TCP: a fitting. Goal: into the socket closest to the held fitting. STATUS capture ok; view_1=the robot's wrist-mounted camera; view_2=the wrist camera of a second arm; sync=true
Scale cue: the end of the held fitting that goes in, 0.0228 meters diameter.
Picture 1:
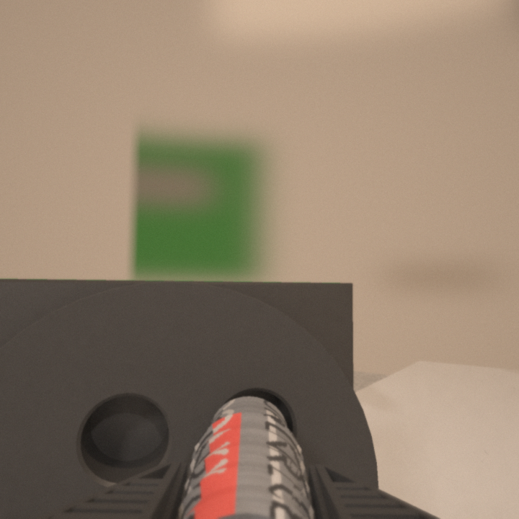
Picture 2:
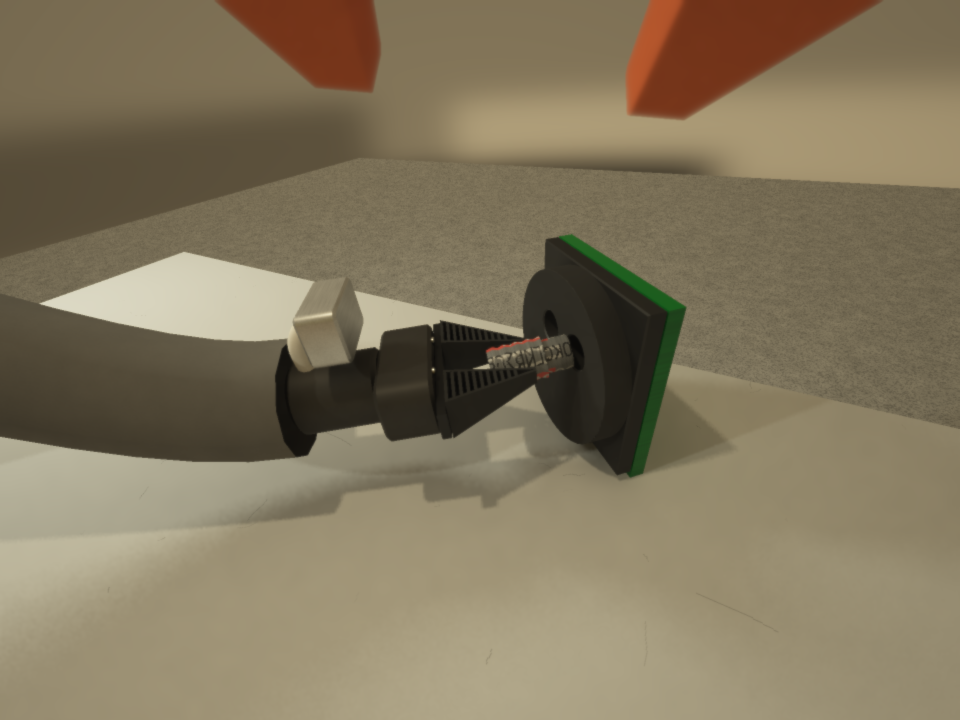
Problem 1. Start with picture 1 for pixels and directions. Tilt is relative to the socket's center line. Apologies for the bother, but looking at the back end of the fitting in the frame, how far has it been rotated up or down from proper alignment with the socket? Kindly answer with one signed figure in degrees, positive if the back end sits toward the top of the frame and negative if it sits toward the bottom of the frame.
-9°
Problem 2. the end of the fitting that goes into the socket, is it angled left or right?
right
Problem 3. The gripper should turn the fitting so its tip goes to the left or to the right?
So the tip goes to the left.
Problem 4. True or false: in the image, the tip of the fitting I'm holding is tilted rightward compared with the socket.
True
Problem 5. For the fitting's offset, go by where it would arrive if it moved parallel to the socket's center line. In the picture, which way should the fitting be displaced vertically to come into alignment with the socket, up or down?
Down
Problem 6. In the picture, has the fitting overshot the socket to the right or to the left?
It has overshot to the left.
